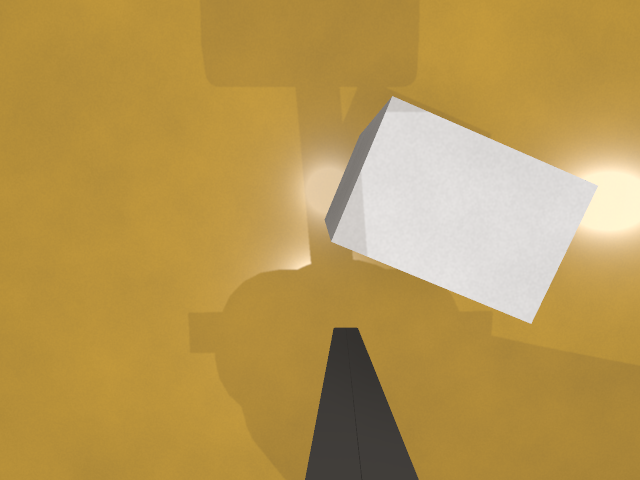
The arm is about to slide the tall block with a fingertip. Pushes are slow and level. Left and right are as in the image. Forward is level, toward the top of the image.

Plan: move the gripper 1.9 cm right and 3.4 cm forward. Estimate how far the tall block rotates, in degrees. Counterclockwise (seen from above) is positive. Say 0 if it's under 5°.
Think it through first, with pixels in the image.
The push goes from [345, 335] to [403, 233].
In the image, it goes mostly up.
The center of mass is at [425, 207]. Projected to the push's height, it's at [419, 206].
The push's line passes through the center of mass.
Pushing up, through the center of mass, slides it with almost no turn.
Answer: 0

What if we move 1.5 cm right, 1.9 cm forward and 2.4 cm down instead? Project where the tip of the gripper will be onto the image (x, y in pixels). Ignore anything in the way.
[379, 268]
